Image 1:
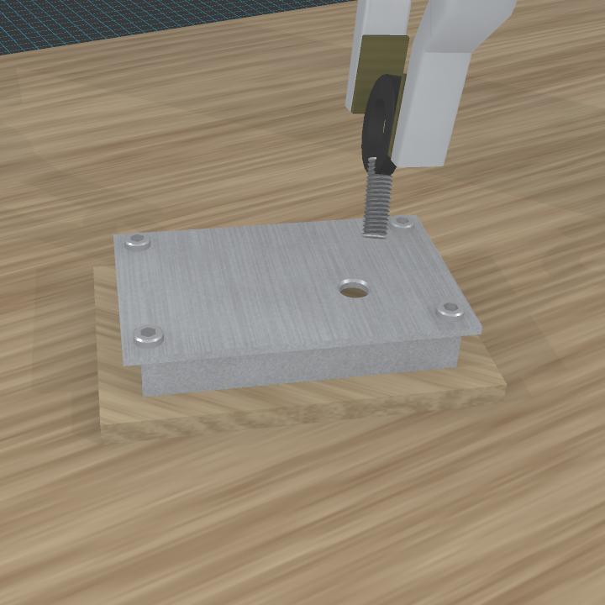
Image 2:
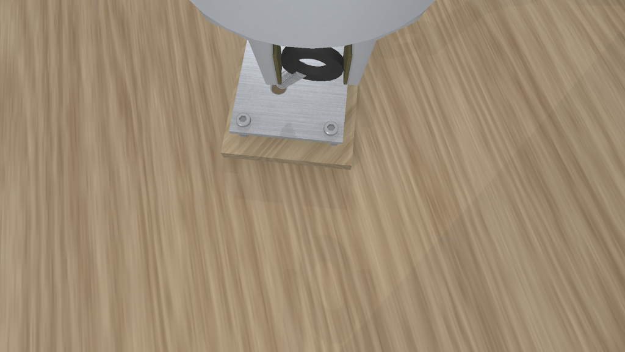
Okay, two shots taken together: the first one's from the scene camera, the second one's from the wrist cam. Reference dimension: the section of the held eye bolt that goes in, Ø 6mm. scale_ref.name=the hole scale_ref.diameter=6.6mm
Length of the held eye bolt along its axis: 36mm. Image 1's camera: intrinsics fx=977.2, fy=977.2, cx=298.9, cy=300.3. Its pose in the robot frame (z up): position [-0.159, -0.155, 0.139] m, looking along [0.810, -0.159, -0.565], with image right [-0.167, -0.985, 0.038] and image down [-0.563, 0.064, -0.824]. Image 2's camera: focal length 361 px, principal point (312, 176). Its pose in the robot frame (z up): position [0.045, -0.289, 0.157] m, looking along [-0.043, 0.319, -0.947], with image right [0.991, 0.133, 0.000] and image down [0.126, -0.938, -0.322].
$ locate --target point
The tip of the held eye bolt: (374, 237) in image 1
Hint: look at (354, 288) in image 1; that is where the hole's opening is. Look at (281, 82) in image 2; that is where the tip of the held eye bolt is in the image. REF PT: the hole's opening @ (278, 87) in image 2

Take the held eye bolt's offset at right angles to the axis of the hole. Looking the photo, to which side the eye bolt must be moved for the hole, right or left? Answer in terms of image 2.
Left

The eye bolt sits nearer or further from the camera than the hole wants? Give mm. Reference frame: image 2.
Nearer, 5.0 mm.

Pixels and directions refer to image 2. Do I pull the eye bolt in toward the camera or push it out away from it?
Push it out away from the camera, 5.0 mm.

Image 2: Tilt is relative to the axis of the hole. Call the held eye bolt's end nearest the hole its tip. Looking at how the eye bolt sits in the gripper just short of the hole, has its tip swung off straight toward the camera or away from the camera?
Its tip has swung 20° away from the camera.

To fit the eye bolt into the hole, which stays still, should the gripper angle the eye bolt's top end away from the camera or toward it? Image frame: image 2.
Angle the top end 20 degrees away from the camera.

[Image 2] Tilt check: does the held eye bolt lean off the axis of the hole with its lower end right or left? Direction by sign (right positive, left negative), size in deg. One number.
-29

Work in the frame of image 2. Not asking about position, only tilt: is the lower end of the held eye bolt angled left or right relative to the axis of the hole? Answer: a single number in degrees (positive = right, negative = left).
-29

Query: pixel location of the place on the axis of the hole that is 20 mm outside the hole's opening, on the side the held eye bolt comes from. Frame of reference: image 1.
(360, 209)

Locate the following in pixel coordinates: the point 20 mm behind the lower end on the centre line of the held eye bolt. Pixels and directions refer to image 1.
(382, 147)

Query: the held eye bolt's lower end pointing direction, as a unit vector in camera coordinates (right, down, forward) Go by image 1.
[-0.09, 1.00, 0.00]

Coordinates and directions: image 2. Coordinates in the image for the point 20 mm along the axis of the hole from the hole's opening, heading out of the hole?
(274, 58)

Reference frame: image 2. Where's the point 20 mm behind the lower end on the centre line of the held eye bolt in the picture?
(305, 66)

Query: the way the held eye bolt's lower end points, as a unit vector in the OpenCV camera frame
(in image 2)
[-0.52, 0.06, 0.85]

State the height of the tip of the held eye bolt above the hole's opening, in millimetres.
11.2 mm

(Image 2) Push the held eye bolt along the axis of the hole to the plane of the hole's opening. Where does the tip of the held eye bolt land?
(283, 96)

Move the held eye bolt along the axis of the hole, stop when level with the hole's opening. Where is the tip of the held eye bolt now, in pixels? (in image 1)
(370, 280)
